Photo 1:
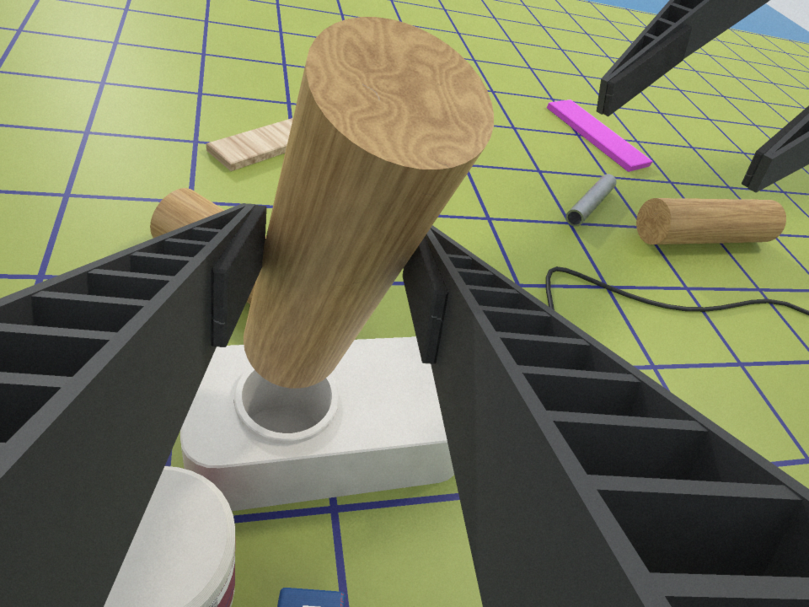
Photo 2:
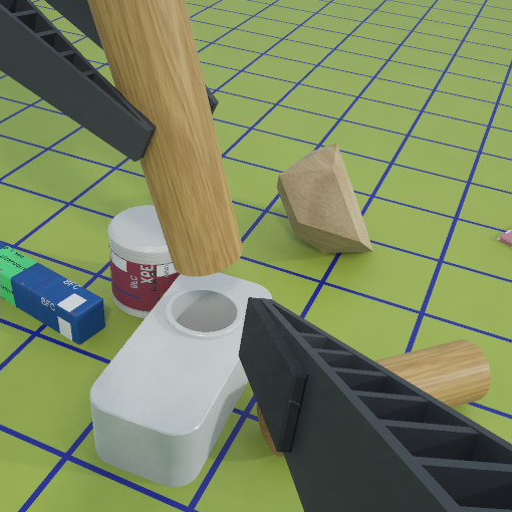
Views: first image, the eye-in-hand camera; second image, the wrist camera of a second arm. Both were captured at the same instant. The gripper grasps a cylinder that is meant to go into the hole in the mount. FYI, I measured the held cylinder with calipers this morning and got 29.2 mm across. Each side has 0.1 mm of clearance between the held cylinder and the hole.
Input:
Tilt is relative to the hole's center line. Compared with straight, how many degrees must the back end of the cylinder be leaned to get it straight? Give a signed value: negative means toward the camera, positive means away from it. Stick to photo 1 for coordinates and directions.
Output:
+16.2°
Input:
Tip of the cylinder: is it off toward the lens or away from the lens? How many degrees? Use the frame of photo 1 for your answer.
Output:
Away from the lens, 16.2°
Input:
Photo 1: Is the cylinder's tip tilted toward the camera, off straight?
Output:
No.
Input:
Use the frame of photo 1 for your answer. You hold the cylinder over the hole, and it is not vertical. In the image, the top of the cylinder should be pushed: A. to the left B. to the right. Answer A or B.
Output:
A
